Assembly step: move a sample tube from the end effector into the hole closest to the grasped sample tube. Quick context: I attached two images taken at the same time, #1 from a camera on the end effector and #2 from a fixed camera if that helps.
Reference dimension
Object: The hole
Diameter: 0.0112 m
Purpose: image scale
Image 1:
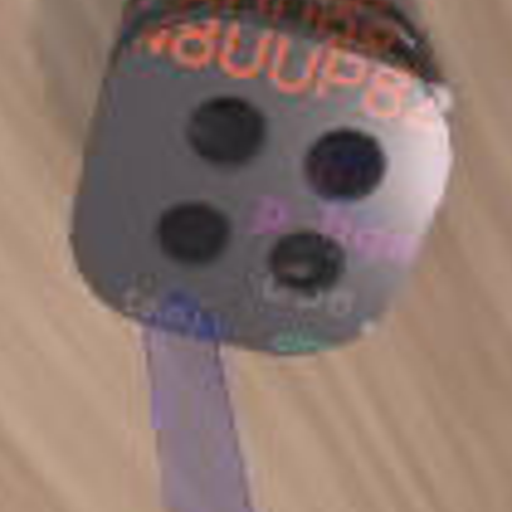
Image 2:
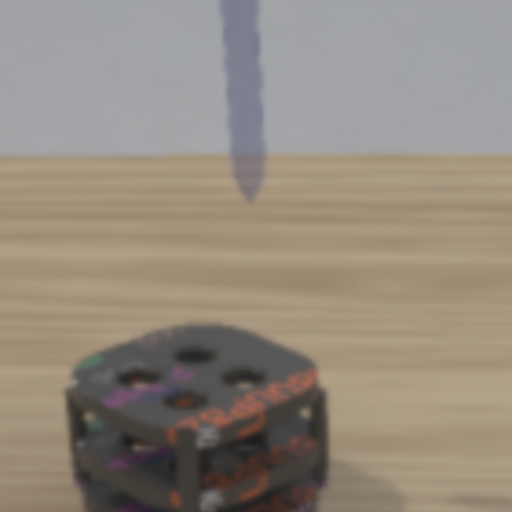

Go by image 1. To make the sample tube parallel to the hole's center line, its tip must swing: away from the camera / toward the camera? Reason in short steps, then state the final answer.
If it were straight, the sample tube would be seen about 35° from end-on
It's seen about 31° from end-on
Its rear end leans 35 - 31 = 4° toward the camera, so its tip points away from the camera
=> toward

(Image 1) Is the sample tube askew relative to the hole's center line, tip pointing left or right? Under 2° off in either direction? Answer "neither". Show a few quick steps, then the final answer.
Tip at (173, 299)
30 mm back along its center line: (199, 456)
If it were straight, that would be at (162, 471)
The difference has a component of 36.6 px right
At about 10.14 px/mm, that's 36.6 / 10.14 = 3.6 mm
Its rear end leans asin(3.6 / 30) = 7° that way, so its tip points left
=> left
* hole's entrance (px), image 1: (226, 134)
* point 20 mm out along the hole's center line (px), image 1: (225, 200)
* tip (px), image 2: (250, 200)
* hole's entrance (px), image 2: (243, 375)
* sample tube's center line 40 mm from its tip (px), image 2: (241, 41)
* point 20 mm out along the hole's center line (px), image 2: (240, 301)
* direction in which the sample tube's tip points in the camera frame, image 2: [0.03, 0.77, 0.64]
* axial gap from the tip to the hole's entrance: 43.8 mm
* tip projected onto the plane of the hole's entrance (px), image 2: (256, 367)
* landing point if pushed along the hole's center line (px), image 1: (186, 132)

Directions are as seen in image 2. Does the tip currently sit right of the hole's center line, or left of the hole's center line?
right

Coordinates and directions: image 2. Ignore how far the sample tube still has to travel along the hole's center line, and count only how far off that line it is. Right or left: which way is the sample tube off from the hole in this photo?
It's off to the right.
